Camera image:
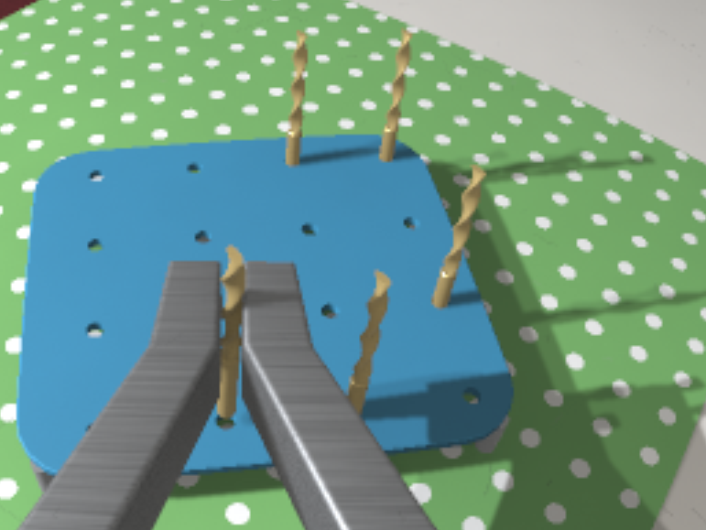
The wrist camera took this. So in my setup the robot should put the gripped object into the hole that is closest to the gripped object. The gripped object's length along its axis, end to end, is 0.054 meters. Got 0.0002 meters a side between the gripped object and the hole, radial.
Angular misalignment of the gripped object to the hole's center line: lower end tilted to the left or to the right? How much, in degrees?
1° left
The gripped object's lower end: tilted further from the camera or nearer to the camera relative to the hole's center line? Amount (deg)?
9° further
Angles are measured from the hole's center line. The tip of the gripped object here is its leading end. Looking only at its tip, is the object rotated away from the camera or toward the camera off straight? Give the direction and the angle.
Away from the camera, 9°
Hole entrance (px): (225, 420)
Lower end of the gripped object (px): (226, 410)
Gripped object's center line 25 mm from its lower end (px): (229, 351)
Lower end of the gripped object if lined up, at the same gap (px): (225, 410)
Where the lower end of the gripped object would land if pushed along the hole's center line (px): (226, 420)
